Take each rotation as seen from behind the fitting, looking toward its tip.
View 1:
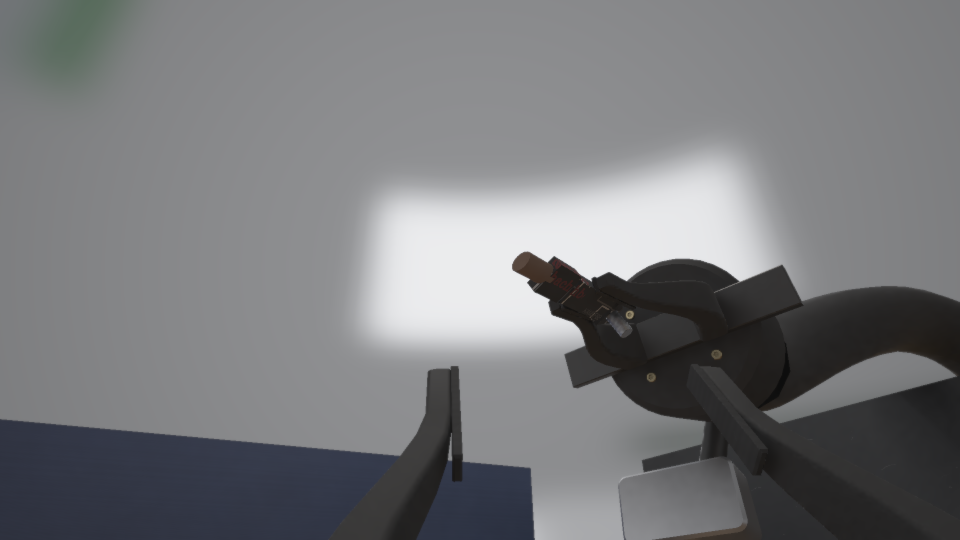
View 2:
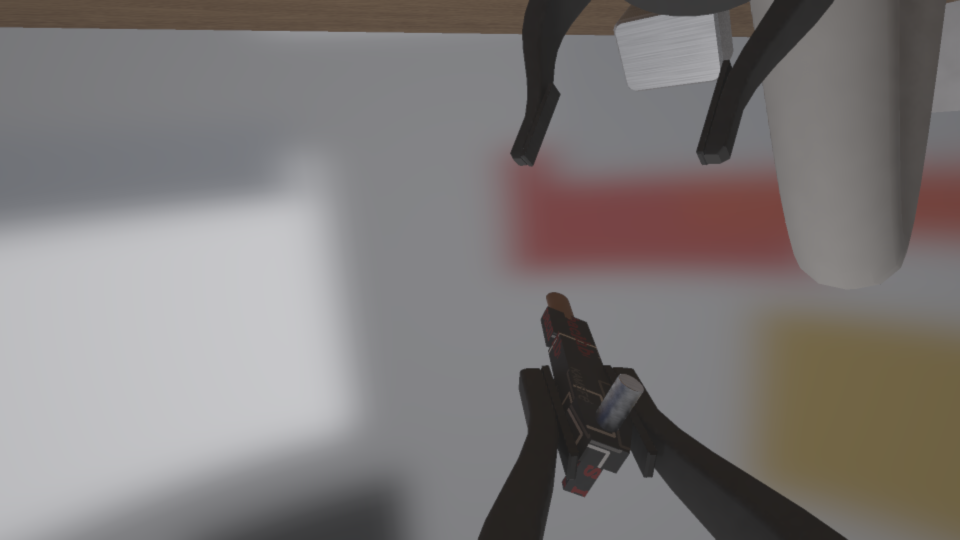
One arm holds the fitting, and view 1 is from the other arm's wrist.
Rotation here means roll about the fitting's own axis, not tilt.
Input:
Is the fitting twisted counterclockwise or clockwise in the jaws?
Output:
clockwise
